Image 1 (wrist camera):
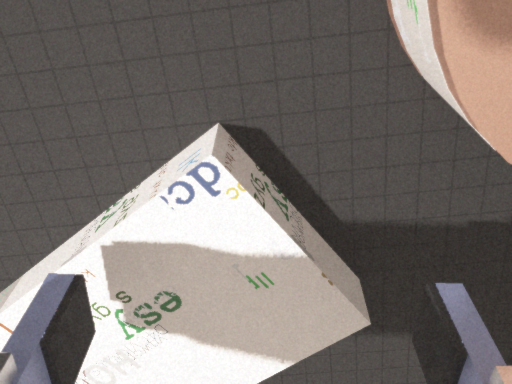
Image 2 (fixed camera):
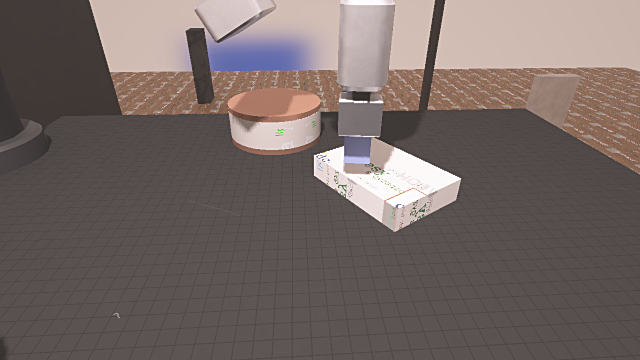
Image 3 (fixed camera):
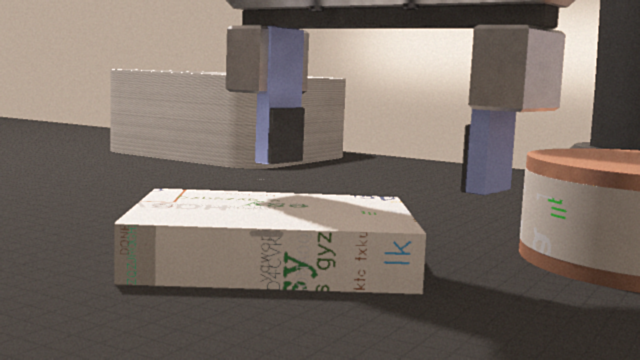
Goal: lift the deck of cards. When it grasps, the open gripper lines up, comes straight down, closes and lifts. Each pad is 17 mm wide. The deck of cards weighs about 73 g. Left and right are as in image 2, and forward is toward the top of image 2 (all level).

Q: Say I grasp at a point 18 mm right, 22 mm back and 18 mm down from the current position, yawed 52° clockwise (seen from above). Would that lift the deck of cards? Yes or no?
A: Yes
